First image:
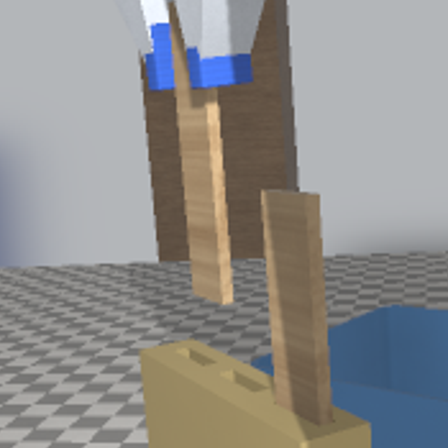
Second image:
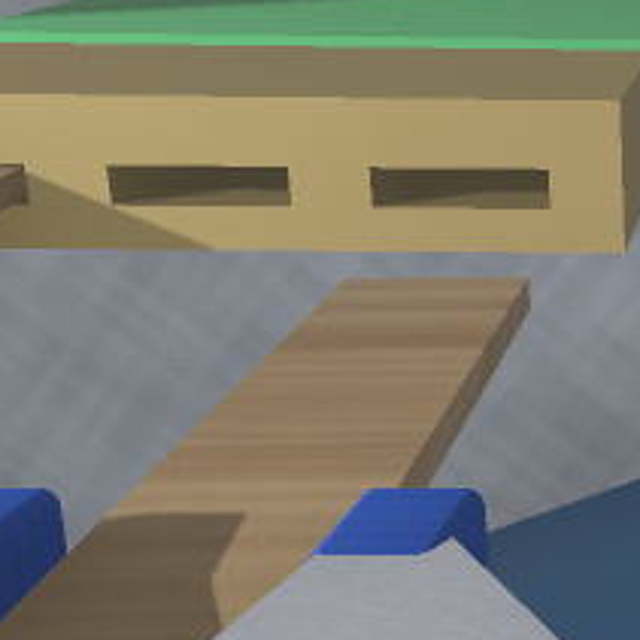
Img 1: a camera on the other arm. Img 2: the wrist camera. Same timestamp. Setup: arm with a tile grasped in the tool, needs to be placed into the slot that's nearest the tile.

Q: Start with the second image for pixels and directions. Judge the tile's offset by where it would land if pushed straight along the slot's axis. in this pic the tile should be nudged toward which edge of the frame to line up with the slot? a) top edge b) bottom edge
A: a

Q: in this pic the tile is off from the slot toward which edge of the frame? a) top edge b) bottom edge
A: b

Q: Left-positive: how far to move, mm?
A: 0.9 mm

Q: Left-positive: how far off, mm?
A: -0.9 mm

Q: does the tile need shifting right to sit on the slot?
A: no
